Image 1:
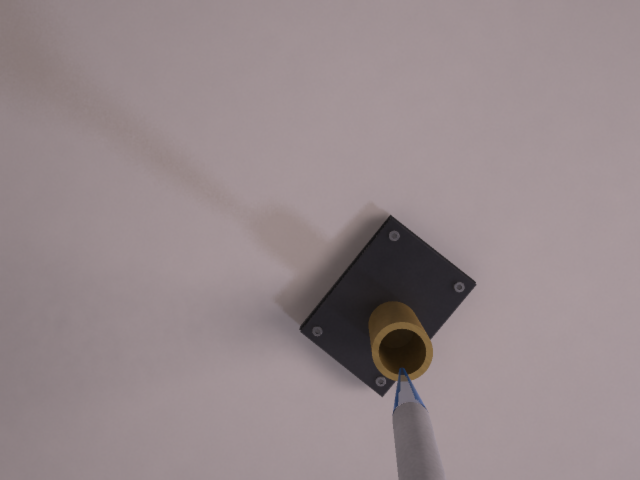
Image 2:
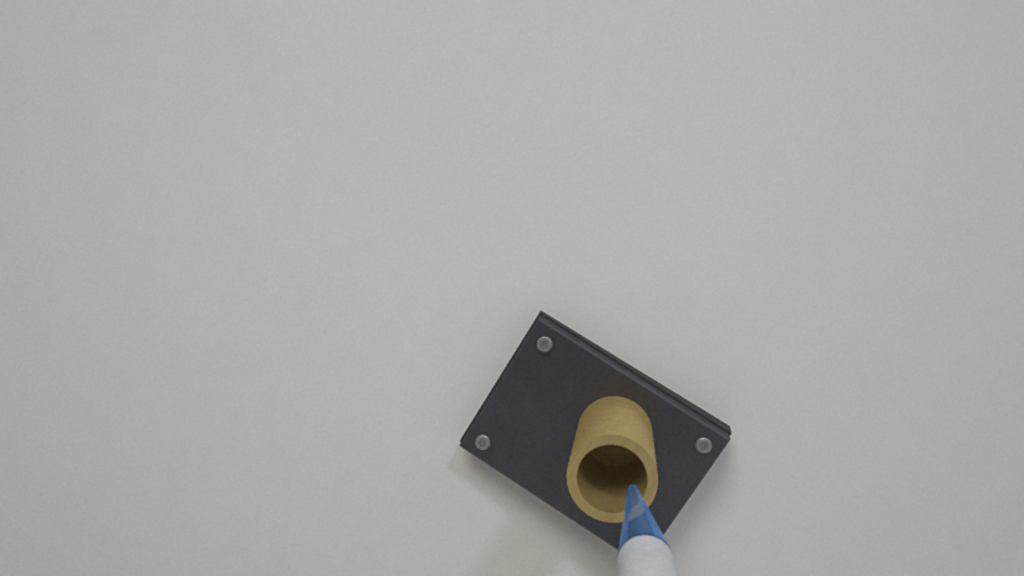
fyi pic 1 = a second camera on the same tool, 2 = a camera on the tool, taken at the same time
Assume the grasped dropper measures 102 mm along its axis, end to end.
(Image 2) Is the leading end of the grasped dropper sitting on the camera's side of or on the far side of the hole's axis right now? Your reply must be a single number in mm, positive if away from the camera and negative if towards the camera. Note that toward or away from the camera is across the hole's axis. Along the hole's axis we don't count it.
0.0

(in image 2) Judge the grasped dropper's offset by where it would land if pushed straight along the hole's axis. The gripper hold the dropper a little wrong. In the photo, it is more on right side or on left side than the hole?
Right side

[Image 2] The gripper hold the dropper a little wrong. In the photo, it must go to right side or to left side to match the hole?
Left side

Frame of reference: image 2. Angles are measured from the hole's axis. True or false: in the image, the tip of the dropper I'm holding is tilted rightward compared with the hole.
False

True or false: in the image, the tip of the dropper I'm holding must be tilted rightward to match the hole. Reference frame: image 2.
True

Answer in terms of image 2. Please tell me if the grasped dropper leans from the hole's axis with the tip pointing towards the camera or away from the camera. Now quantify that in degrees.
Towards, 1°
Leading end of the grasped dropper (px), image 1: [402, 370]
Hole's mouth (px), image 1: [402, 351]
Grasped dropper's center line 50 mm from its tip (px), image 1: [417, 454]
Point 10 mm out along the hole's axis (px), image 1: [405, 361]
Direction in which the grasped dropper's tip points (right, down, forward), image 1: [0.10, -0.12, 0.99]
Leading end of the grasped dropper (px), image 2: [632, 488]
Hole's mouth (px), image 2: [611, 478]
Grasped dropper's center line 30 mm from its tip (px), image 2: [643, 551]
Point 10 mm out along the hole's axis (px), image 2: [610, 494]
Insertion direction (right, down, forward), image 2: [0.16, -0.09, 0.98]
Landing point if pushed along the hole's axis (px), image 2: [632, 480]
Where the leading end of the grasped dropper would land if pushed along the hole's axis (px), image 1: [400, 365]
